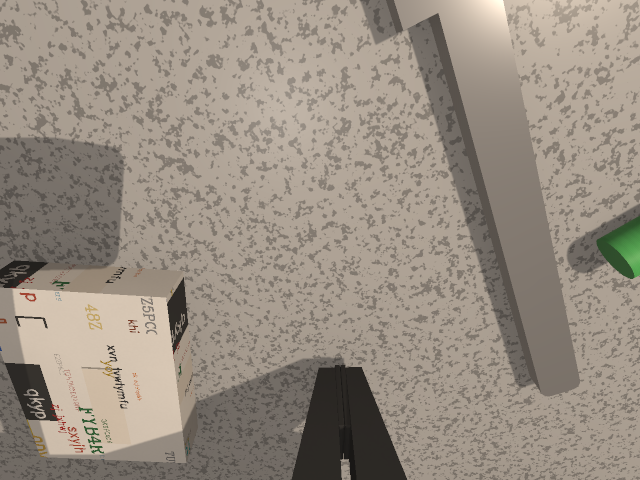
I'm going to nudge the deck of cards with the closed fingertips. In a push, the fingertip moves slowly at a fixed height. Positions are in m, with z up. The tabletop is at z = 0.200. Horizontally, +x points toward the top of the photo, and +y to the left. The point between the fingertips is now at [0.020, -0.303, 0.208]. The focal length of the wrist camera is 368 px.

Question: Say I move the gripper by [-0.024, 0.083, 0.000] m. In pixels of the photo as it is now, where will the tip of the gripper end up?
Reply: [146, 422]

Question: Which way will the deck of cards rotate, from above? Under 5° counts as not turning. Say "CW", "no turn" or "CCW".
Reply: CW
